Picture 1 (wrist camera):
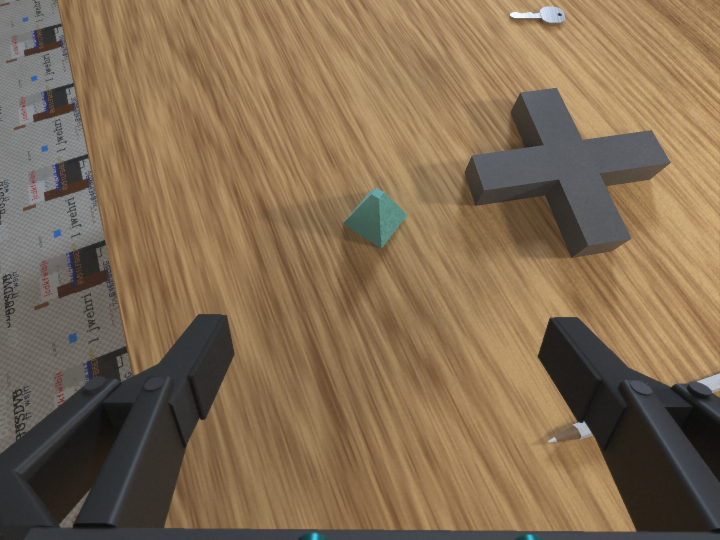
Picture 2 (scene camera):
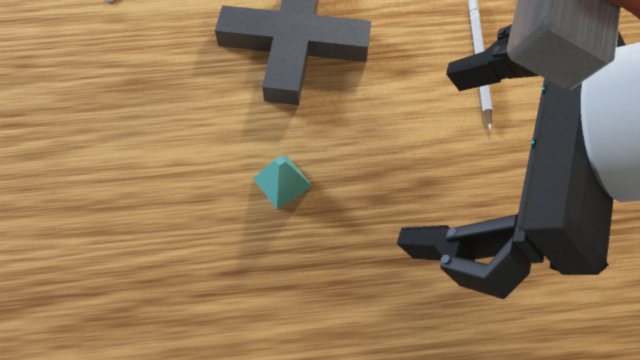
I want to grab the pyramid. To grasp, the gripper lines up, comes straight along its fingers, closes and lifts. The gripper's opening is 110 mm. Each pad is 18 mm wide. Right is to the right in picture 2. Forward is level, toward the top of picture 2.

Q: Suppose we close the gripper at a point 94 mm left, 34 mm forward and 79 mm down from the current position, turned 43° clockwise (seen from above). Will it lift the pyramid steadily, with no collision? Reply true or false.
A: true
